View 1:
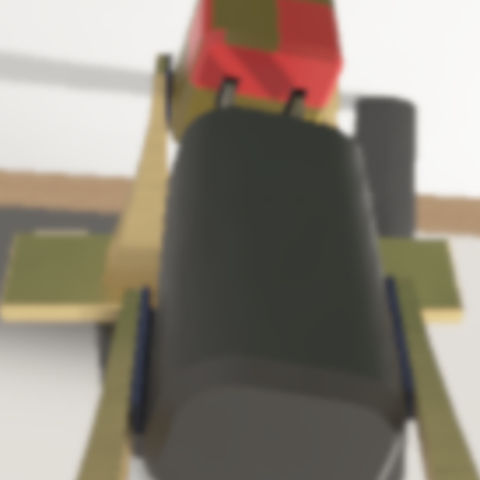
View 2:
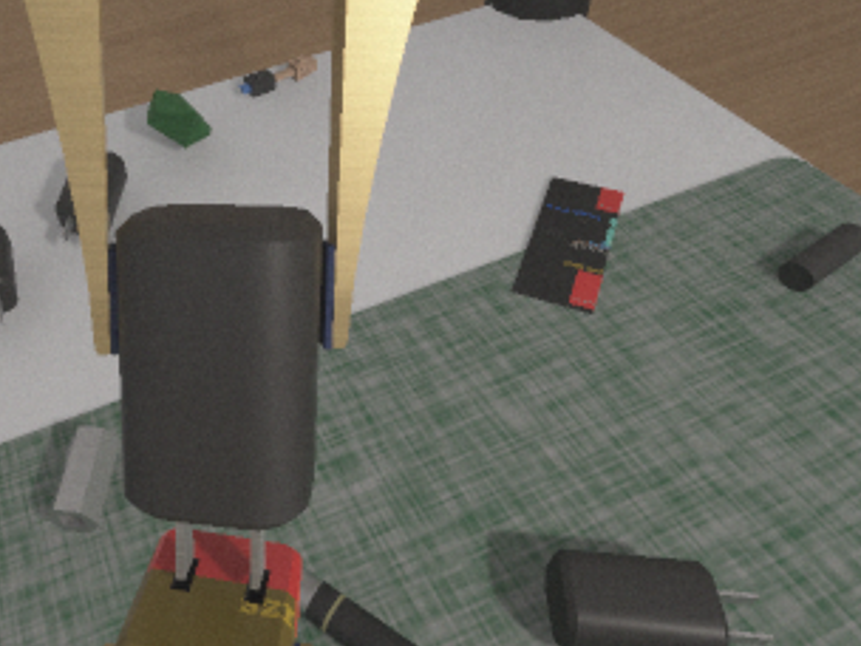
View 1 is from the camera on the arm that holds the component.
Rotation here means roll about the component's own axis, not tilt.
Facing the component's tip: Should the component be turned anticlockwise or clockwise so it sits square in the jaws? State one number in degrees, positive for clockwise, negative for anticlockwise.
17
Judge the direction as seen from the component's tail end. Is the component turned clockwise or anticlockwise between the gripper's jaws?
clockwise
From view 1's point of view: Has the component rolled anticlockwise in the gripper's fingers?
no
